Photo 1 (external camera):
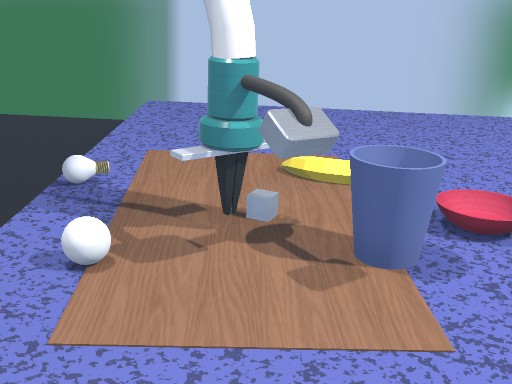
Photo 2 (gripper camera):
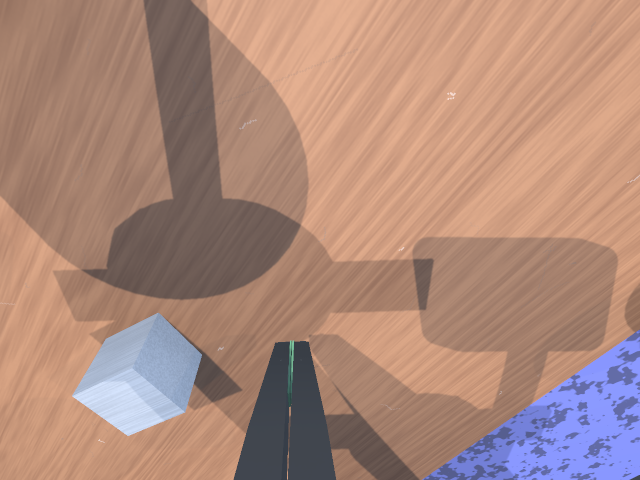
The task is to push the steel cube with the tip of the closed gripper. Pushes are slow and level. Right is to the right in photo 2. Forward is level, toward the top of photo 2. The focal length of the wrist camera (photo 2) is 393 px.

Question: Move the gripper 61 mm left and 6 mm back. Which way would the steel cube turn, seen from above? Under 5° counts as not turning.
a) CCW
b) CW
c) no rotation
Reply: a

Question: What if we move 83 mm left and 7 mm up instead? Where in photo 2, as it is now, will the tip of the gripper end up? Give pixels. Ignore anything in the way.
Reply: (32, 369)

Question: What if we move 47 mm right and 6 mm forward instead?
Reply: (432, 331)
